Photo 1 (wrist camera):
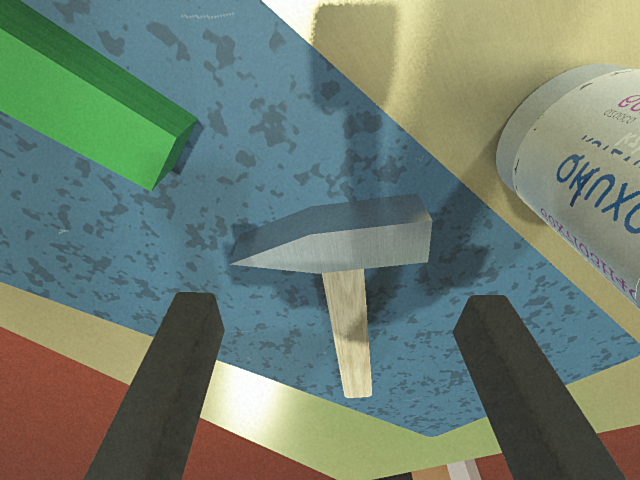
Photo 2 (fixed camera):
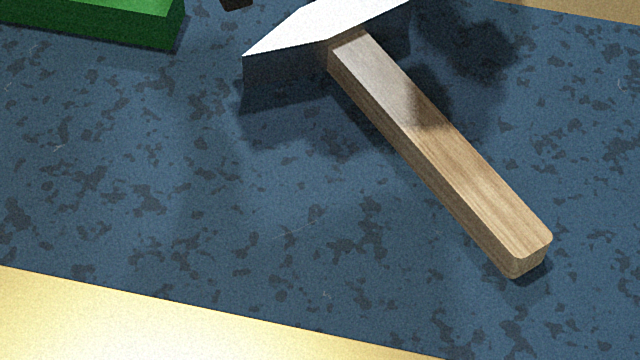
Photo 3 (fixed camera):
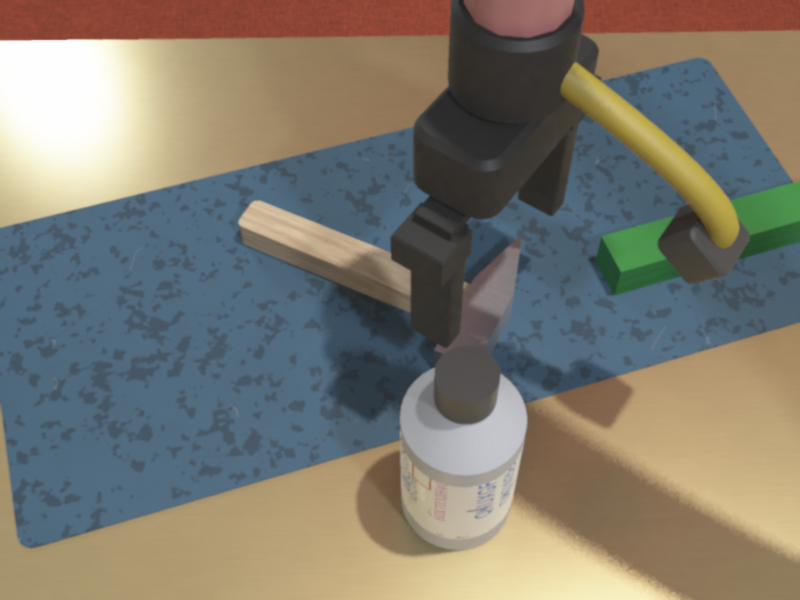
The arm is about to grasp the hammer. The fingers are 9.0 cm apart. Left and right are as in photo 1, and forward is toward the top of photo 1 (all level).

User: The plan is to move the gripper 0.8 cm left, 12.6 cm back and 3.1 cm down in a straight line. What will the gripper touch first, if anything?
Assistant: Nothing
